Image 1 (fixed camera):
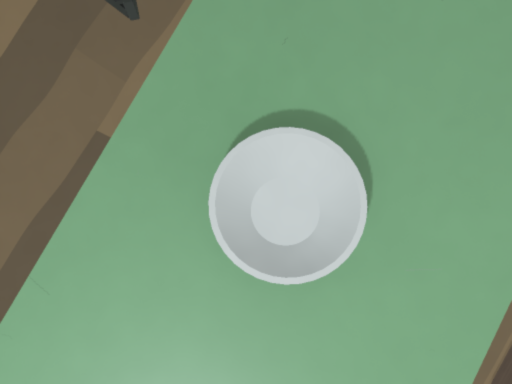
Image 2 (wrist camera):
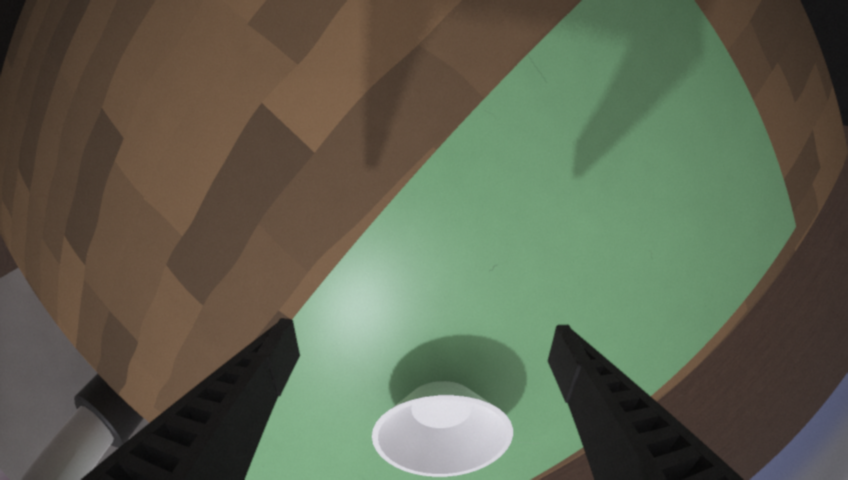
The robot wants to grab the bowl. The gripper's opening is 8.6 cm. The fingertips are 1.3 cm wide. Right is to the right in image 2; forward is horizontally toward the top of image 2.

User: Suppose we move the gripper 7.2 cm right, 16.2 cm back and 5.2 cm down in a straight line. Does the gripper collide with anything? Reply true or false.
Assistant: true
